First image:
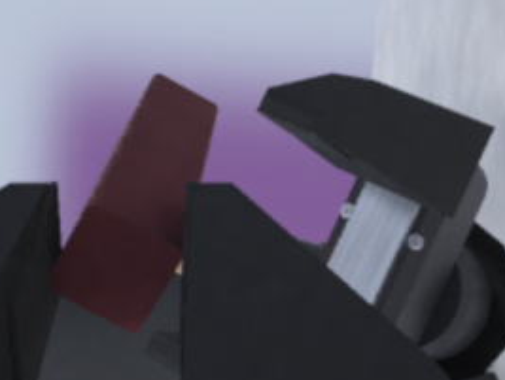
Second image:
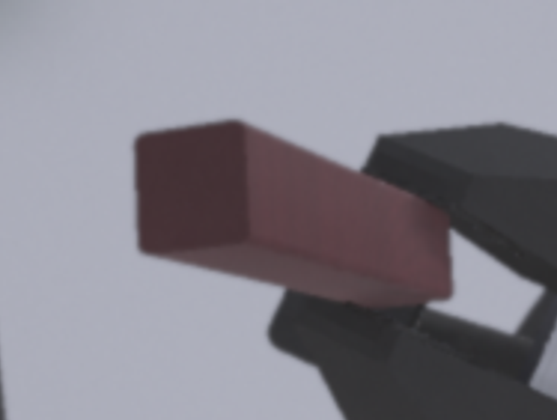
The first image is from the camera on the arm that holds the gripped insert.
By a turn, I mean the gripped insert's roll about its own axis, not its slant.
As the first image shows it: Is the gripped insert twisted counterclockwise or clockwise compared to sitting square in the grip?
Clockwise
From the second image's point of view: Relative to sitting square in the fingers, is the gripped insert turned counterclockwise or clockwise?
Counterclockwise
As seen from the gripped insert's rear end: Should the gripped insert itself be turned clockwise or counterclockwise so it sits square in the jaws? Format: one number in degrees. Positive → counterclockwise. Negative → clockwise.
29
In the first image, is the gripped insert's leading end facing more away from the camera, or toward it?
Away
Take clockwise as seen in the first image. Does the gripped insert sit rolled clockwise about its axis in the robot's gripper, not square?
Yes
